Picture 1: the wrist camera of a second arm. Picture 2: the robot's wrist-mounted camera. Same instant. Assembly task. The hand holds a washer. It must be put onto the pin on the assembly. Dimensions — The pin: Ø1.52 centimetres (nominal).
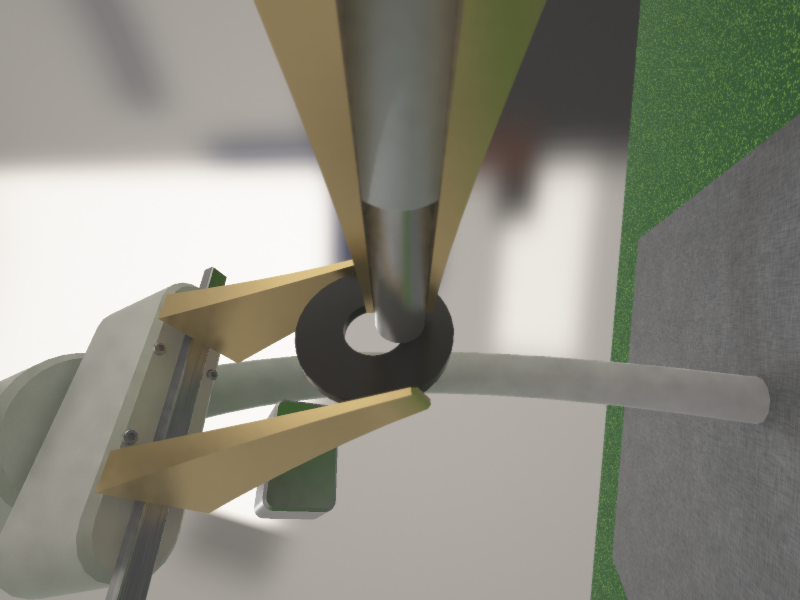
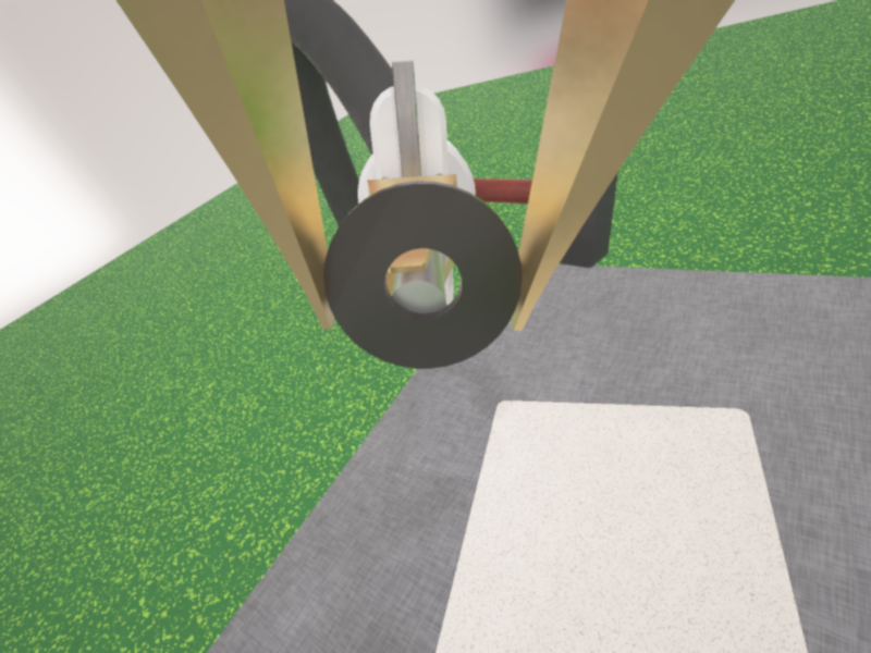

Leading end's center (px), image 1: (374, 328)
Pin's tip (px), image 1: (399, 322)
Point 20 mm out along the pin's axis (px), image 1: (399, 355)
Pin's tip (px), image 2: (418, 307)
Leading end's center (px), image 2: (423, 279)
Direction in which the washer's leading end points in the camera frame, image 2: [-0.02, -0.46, 0.89]
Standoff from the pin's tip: 0.5 mm
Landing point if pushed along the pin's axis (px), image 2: (423, 279)
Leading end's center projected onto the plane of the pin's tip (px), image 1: (374, 327)

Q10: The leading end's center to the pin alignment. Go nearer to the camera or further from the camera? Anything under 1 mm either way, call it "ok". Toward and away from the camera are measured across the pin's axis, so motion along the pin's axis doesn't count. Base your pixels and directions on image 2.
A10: Further

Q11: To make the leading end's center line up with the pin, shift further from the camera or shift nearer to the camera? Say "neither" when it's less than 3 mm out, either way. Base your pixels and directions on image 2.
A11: Further

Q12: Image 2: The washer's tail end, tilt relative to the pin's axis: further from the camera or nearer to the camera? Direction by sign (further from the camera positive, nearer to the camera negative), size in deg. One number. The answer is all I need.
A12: 1
